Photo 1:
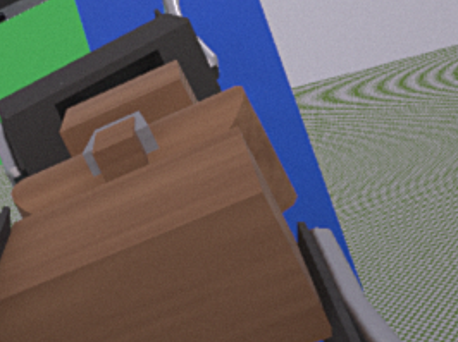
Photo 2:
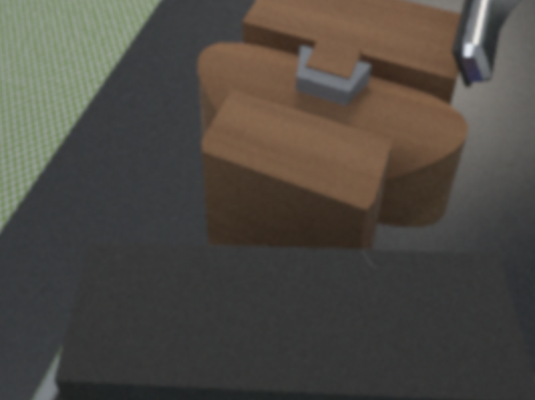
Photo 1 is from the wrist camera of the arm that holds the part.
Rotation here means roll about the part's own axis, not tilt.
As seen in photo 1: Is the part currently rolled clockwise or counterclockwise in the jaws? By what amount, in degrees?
26° counterclockwise
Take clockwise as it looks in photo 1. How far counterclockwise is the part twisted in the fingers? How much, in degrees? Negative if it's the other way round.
+26
